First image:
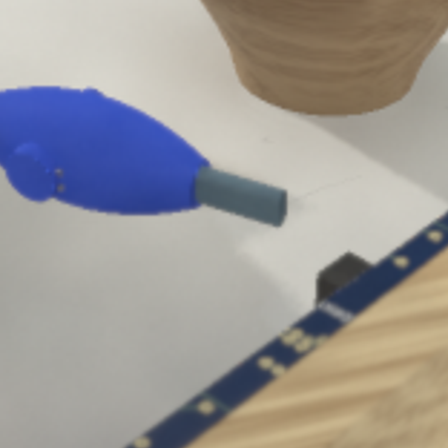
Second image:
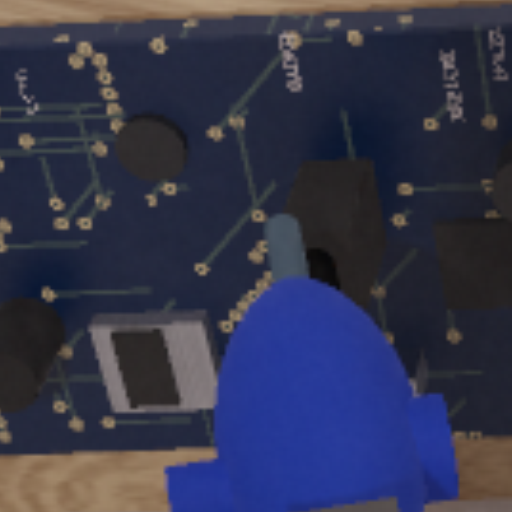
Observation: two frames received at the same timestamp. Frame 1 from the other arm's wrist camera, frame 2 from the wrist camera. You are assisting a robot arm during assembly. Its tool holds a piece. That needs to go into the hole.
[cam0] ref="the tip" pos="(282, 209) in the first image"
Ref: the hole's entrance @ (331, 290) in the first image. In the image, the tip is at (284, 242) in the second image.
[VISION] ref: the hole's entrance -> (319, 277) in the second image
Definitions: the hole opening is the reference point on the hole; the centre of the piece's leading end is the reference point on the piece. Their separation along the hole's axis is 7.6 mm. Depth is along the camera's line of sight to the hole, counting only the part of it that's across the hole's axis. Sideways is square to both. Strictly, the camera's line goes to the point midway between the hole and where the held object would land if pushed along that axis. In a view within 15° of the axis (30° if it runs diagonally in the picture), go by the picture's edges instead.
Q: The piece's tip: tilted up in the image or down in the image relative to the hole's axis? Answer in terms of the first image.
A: Up
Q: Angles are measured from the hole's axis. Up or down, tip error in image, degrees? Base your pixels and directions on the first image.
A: Up 11°
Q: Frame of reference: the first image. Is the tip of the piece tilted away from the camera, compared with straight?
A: Yes
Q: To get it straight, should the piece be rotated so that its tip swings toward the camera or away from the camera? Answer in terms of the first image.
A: Toward the camera
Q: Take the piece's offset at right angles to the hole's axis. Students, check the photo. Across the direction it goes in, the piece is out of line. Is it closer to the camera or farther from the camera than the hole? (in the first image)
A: Closer
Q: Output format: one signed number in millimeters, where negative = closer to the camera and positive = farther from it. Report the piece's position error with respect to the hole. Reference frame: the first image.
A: -5.3
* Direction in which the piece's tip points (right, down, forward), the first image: [0.90, 0.28, -0.33]
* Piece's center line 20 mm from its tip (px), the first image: (128, 163)
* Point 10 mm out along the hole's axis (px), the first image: (265, 253)
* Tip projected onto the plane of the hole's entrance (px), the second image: (303, 191)
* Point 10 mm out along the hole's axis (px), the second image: (295, 348)
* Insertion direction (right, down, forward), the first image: [0.75, 0.41, -0.52]
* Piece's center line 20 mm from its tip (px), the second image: (311, 389)
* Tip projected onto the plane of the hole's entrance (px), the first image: (335, 236)
